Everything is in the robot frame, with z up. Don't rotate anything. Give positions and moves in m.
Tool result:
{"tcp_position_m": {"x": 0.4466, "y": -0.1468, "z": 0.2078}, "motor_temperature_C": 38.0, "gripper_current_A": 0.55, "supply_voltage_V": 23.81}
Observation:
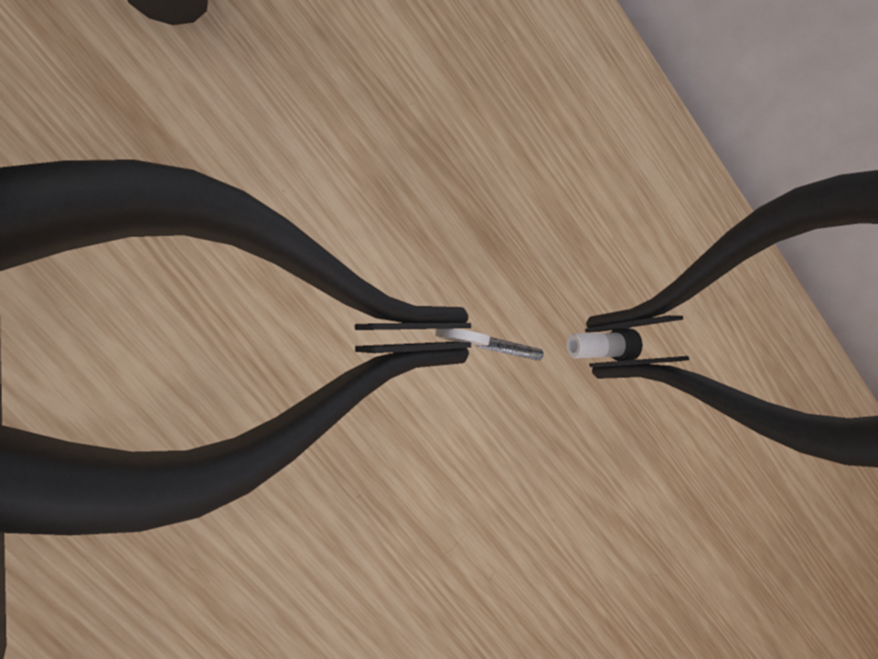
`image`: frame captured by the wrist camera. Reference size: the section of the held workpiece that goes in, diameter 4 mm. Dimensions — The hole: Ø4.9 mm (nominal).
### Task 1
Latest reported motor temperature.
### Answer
38.0 C

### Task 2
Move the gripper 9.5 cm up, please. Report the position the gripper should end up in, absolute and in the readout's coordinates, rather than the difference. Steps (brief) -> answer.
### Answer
Now at {"x": 0.4466, "y": -0.1468, "z": 0.2078}
Move by {"x": 0.0000, "y": 0.0000, "z": 0.0950}
x: 0.4466 + 0.0000 = 0.4466
y: -0.1468 + 0.0000 = -0.1468
z: 0.2078 + 0.0950 = 0.3028
Answer: {"x": 0.4466, "y": -0.1468, "z": 0.3028}
